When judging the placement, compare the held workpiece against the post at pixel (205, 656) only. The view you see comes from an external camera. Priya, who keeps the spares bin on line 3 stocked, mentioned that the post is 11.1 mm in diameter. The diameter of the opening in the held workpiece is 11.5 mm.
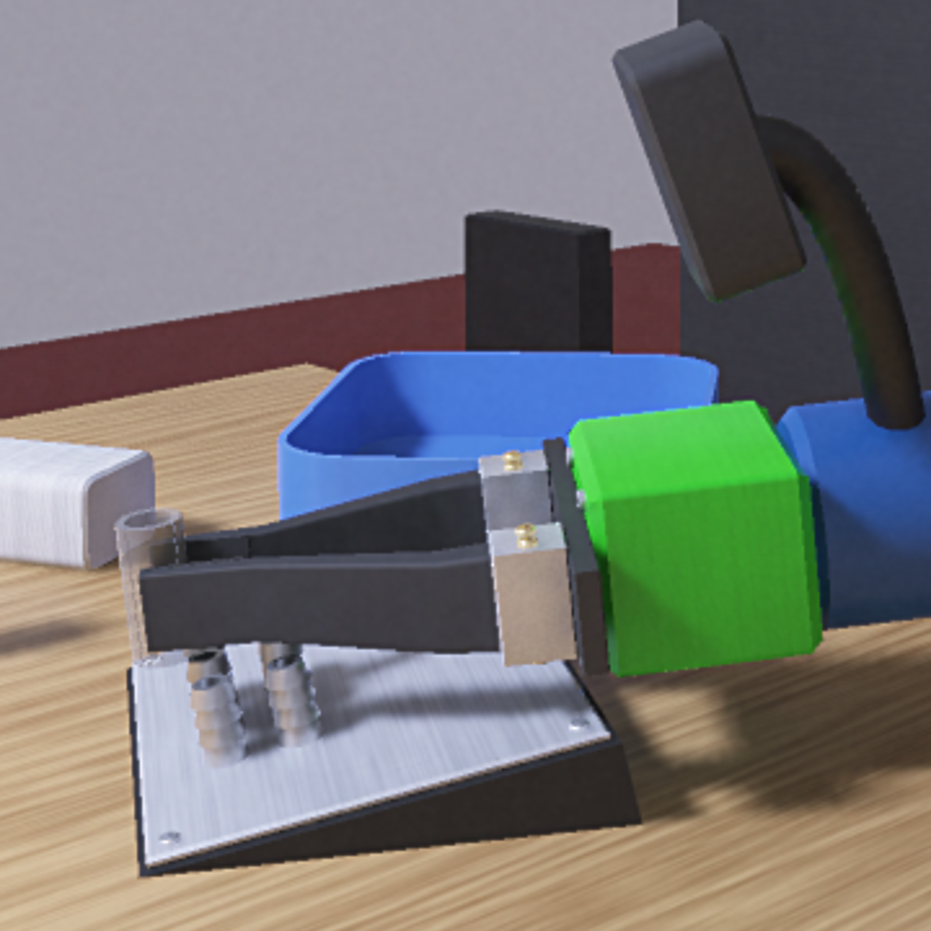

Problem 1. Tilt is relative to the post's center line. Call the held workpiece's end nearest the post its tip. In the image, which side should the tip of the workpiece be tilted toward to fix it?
Right

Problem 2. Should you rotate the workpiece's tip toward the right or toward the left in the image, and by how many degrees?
Toward the right, 5°

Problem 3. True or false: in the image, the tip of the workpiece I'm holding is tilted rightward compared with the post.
False

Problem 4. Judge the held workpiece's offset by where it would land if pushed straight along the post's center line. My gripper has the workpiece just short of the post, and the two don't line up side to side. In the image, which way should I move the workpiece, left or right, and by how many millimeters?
Right, 9.0 mm

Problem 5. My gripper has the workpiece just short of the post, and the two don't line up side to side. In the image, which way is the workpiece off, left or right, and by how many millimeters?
Left, 9.0 mm
